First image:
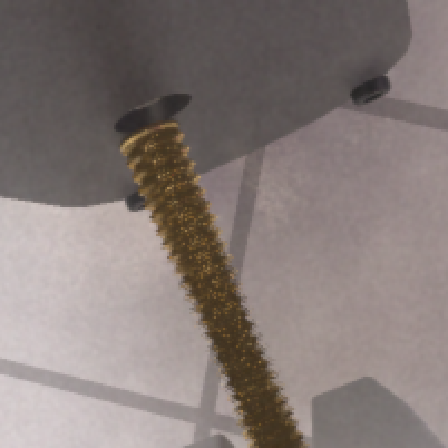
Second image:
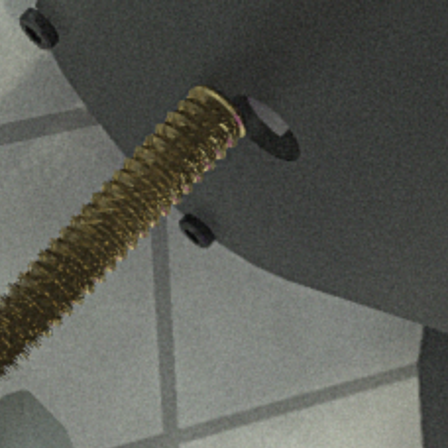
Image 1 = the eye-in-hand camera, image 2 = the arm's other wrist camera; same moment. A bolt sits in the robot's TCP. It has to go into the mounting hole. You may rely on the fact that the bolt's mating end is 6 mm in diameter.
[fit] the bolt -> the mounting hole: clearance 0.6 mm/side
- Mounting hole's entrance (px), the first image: (152, 113)
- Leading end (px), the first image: (148, 133)
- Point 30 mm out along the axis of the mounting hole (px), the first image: (283, 439)
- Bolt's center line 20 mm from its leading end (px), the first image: (234, 342)
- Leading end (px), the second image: (221, 108)
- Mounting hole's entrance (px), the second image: (264, 128)
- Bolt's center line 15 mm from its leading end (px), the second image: (93, 243)
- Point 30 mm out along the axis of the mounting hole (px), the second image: (4, 402)
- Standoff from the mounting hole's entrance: 0.2 mm
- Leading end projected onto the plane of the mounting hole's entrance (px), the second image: (223, 107)
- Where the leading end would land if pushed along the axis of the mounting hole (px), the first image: (147, 130)
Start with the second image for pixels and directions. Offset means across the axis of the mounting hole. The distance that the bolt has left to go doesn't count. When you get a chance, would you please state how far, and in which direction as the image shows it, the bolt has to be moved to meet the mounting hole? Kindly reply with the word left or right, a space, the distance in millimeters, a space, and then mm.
right 3.7 mm
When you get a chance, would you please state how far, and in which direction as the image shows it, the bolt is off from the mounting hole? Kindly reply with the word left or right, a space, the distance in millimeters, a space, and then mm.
left 3.7 mm
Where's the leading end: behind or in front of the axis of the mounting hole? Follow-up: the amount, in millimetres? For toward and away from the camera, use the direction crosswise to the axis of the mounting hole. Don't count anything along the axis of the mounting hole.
2.7 mm behind
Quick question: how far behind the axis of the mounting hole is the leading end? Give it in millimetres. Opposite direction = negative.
2.7
